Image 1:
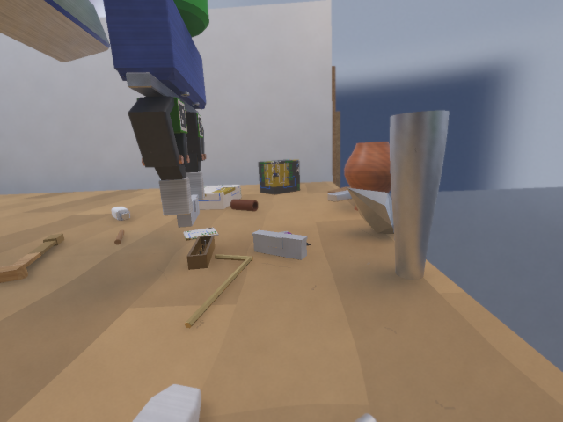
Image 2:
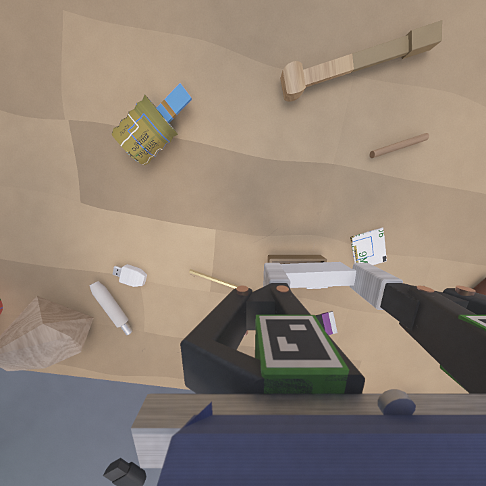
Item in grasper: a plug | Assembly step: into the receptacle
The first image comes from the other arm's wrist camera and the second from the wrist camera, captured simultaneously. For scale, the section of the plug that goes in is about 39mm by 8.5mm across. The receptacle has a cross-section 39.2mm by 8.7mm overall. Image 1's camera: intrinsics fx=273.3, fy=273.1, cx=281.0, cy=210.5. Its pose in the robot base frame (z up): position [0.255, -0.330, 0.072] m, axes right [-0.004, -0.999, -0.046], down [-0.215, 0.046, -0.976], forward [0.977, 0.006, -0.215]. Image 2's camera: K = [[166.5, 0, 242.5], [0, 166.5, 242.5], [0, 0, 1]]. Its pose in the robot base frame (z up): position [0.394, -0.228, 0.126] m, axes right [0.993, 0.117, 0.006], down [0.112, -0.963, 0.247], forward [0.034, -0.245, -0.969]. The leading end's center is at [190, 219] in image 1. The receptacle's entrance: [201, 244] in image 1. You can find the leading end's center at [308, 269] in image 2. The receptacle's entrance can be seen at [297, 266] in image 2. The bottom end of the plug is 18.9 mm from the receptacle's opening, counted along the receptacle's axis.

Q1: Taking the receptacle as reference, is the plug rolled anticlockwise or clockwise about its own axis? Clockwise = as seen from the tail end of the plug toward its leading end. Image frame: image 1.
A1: Anticlockwise
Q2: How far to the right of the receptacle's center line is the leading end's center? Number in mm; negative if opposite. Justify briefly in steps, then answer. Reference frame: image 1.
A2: Leading end at [190, 219], receptacle at [201, 244]
Gap along the axis ≈ 18.9 mm
Pushed straight in, it lands at [193, 245]
Its miss has a component of 8.6 px to the left
Scale that way ≈ 1.47 px/mm
Offset = 8.6 / 1.47 = 5.9 mm
Answer: -5.9
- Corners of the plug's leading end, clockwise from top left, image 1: [188, 214], [199, 213], [192, 226], [178, 227]
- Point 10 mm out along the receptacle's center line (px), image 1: [200, 231]
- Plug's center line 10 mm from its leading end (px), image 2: [314, 276]
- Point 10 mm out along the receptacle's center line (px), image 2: [302, 272]
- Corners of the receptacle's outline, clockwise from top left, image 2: [271, 261], [324, 261], [323, 271], [271, 271]
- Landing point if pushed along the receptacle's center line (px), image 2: [298, 258]
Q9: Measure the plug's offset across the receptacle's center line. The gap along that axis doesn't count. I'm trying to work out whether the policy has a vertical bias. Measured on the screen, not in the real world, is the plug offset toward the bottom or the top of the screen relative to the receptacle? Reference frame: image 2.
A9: Top
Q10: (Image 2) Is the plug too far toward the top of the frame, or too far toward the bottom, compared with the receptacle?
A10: Too far toward the top
